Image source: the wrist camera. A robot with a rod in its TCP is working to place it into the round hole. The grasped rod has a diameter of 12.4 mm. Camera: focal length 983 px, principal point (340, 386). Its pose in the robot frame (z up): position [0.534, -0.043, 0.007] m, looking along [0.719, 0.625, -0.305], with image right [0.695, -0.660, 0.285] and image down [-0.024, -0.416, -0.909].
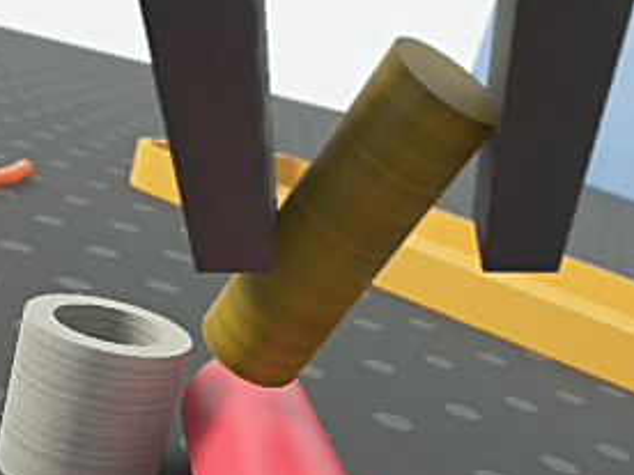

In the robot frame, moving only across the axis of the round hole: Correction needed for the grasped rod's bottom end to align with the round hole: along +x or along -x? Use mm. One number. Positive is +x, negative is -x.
-10
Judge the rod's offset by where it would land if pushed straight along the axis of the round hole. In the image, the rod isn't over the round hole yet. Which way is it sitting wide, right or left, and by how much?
Right, 16 mm
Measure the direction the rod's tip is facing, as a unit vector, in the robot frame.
[0.01, 0.44, -0.90]
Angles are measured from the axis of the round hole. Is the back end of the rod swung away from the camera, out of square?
No
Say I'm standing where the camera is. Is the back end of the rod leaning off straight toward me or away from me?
Toward
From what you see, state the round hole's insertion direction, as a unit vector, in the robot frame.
[0.00, 0.00, -1.00]
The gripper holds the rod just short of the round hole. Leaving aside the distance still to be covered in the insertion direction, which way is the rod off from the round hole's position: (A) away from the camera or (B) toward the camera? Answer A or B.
B
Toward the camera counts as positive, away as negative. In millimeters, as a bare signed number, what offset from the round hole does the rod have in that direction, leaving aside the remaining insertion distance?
4
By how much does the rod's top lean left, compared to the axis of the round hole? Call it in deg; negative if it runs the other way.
-15
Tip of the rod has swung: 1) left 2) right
1
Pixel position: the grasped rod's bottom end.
(251, 346)
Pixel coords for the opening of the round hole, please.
(110, 324)
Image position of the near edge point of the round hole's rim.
(102, 340)
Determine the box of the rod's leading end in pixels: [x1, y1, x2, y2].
[202, 306, 297, 388]
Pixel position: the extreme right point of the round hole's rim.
(166, 338)
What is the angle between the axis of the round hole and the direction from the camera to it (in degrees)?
72°
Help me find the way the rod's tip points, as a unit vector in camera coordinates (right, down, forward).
[-0.54, 0.64, 0.55]
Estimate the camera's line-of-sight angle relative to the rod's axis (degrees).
55°
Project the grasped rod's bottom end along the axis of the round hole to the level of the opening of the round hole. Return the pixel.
(244, 369)
